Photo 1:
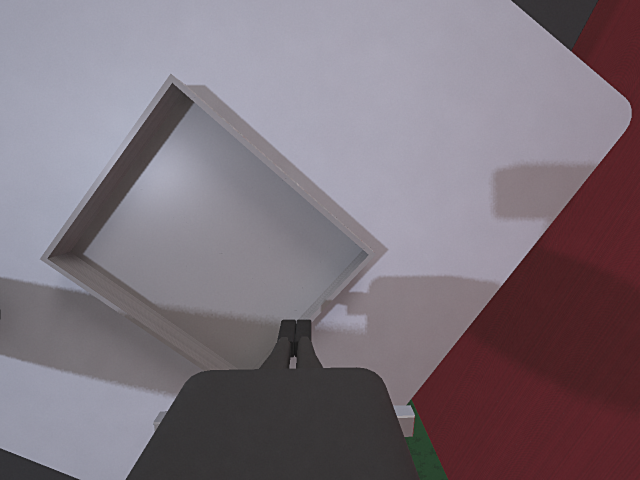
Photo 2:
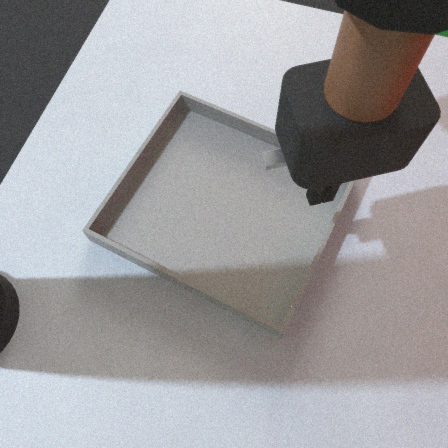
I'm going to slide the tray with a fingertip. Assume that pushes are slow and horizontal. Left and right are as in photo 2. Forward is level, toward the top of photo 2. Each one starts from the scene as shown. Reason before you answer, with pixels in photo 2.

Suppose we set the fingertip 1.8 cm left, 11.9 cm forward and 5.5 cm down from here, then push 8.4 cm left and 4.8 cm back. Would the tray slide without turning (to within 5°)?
Center of mass: (225, 205)
Path: (281, 117) to (197, 158)
Looking along the push, its line passes 5.7 cm right of the center of mass.
Pushing on the right turns it counterclockwise.
Answer: No.

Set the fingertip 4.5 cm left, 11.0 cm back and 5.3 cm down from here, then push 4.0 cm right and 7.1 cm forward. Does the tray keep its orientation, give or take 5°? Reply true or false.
Center of mass: (225, 205)
Path: (262, 349) to (306, 265)
Looking along the push, its line passes 9.0 cm right of the center of mass.
Pushing on the right turns it counterclockwise.
Answer: false

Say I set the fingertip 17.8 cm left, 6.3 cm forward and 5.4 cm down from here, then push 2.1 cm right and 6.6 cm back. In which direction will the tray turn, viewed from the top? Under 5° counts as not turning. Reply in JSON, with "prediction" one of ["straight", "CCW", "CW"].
Center of mass: (225, 205)
Path: (118, 165) to (135, 228)
Looking along the push, its line passes 8.5 cm right of the center of mass.
Pushing on the right turns it counterclockwise.
Answer: {"prediction": "CCW"}

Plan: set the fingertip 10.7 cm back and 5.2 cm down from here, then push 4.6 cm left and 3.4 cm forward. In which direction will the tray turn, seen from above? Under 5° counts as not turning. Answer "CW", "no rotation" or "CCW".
Center of mass: (225, 205)
Path: (318, 346) to (259, 304)
Looking along the push, its line passes 5.9 cm left of the center of mass.
Pushing on the left turns it clockwise.
Answer: CW

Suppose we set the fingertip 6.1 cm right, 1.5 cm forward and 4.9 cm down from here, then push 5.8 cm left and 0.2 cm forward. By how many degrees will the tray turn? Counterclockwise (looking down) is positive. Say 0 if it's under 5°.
Center of mass: (225, 205)
Path: (376, 206) to (312, 204)
Looking along the push, its line passes 0.1 cm left of the center of mass.
That leaves almost no lever to turn it.
Answer: 0

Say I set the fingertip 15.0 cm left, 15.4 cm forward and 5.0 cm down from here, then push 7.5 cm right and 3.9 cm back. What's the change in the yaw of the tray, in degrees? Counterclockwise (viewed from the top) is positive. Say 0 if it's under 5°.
Center of mass: (225, 205)
Path: (152, 87) to (224, 117)
Looking along the push, its line passes 8.3 cm left of the center of mass.
Pushing on the left turns it clockwise.
Answer: -19

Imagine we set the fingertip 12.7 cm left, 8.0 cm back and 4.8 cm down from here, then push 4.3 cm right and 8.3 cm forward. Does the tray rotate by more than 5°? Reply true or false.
Center of mass: (225, 205)
Path: (162, 312) to (215, 219)
The line of the push goes through the center of mass.
That leaves almost no lever to turn it.
Answer: false

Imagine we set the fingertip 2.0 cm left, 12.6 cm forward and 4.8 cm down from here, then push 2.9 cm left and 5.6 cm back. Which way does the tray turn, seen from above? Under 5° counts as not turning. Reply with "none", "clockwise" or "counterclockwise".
Center of mass: (225, 205)
Path: (279, 107) to (252, 155)
The line of the push goes through the center of mass.
That leaves almost no lever to turn it.
Answer: none
